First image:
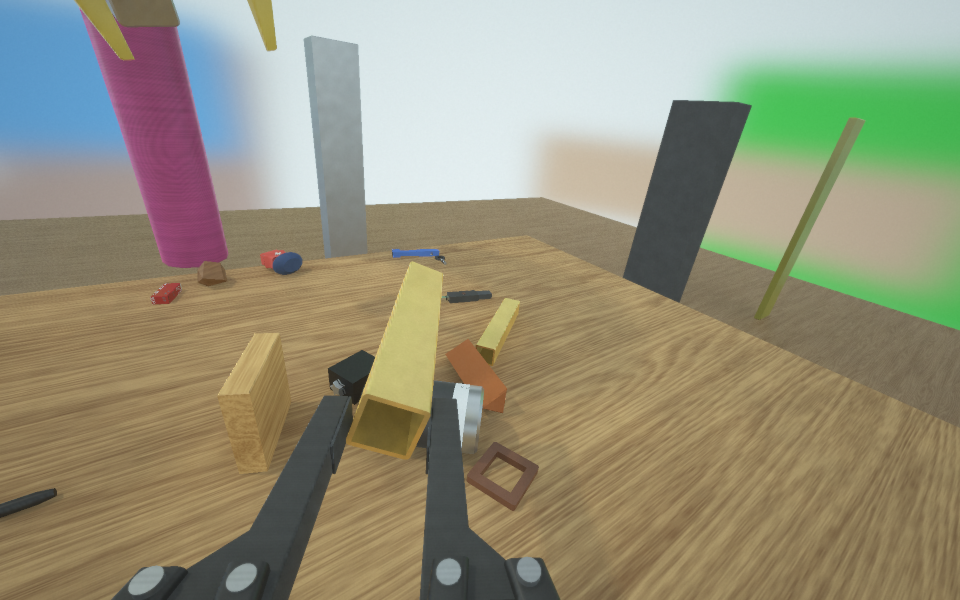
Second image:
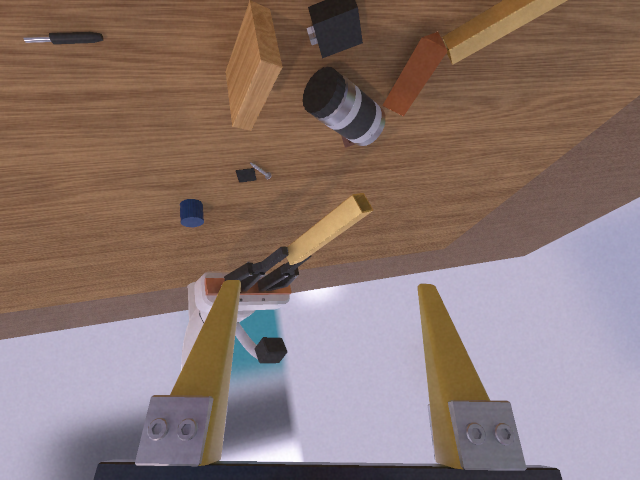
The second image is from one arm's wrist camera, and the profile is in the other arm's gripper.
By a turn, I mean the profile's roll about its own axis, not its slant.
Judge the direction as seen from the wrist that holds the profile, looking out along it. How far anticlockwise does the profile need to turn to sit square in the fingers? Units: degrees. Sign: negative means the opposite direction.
+19

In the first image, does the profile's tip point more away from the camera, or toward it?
away

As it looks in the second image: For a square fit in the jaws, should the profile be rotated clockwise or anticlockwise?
clockwise

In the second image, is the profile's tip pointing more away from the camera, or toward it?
toward

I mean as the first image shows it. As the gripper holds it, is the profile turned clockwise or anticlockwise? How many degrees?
19° clockwise

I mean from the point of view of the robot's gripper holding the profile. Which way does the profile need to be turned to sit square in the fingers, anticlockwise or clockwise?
anticlockwise
